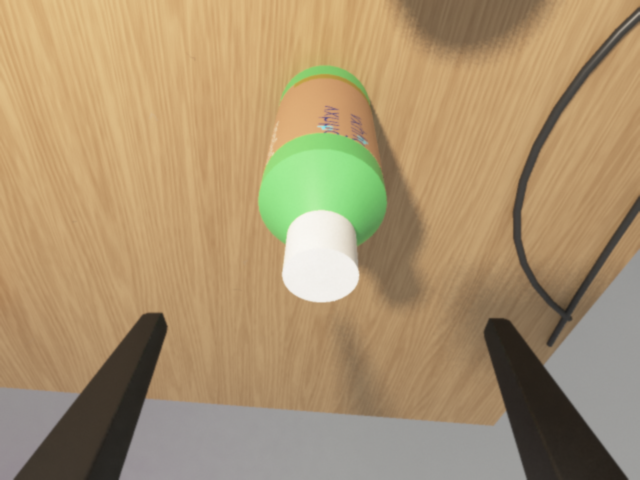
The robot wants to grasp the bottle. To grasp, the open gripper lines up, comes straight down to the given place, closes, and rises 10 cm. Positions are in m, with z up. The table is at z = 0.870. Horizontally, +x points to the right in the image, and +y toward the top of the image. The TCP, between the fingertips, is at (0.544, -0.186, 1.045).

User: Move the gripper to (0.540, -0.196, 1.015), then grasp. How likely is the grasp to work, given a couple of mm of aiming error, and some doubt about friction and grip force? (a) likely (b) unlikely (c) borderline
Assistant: c
